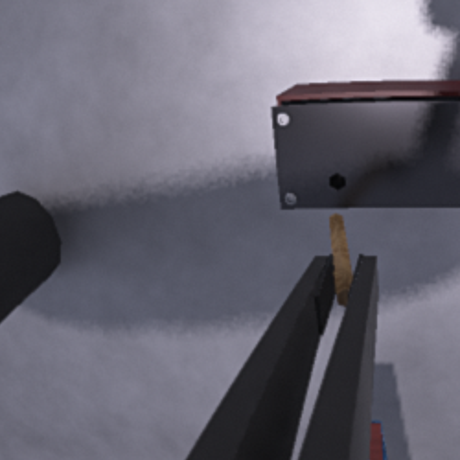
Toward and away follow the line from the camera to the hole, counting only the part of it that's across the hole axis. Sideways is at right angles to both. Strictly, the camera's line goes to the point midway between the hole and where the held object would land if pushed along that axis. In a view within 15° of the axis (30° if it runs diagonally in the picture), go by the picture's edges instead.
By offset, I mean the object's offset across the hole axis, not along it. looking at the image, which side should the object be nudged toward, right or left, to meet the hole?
left
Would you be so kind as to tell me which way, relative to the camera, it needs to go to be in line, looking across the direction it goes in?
Toward the camera
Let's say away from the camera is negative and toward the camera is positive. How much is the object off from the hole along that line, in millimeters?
-13 mm
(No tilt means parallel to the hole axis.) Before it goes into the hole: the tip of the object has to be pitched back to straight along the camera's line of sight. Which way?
Toward the lens
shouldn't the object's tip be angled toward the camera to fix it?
yes
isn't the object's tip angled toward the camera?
no
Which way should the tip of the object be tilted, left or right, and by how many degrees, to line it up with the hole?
Right, 10 degrees
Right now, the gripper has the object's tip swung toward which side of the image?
Left
